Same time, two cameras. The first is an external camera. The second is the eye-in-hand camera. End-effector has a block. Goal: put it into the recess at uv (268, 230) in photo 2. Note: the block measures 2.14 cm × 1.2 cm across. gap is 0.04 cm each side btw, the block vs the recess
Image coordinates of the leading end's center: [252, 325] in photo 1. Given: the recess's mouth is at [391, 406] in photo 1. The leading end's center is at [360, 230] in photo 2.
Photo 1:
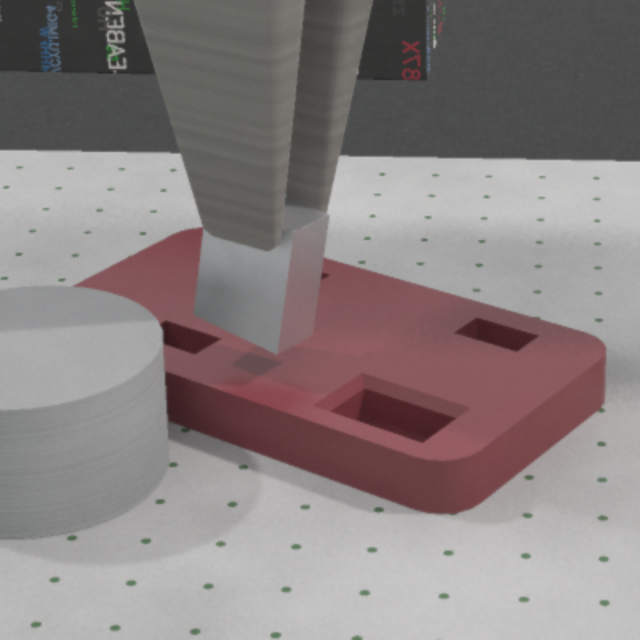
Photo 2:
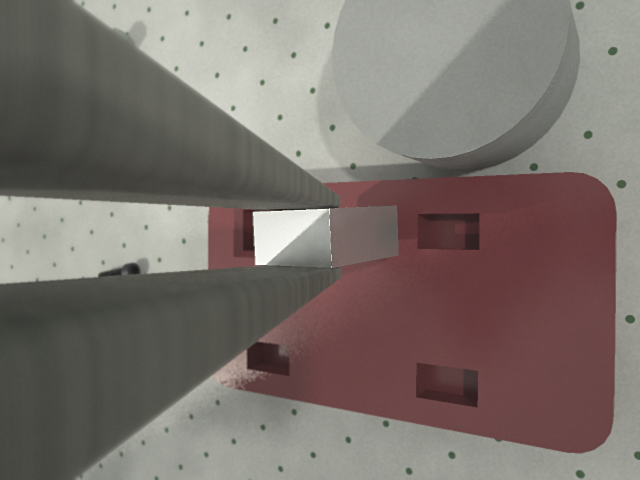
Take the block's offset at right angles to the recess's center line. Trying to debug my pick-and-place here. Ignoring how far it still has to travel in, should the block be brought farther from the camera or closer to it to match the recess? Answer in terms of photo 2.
Farther
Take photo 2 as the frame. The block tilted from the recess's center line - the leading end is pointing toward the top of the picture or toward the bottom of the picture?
up
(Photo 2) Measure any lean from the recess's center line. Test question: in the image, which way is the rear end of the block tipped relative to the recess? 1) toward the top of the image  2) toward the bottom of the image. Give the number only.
2
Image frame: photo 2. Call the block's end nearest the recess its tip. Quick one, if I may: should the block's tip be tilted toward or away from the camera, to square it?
Away
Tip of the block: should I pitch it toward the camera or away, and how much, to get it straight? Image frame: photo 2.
Away, 8°
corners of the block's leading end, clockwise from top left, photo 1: [193, 315], [229, 297], [312, 335], [277, 354]
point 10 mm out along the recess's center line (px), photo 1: [390, 360]
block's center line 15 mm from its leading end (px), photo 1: [261, 259]
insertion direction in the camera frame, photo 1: [0.03, 0.94, 0.33]
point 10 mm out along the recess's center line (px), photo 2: [247, 230]
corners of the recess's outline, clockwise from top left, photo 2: [239, 209], [300, 208], [299, 252], [238, 250]
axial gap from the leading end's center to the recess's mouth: 8.2 mm
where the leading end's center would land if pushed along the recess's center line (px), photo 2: [373, 231]
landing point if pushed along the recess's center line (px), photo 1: [254, 361]
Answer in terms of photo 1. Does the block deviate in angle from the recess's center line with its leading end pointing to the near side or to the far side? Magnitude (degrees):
far side, 2°
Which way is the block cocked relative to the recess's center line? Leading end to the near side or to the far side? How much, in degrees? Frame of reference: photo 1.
far side, 2°
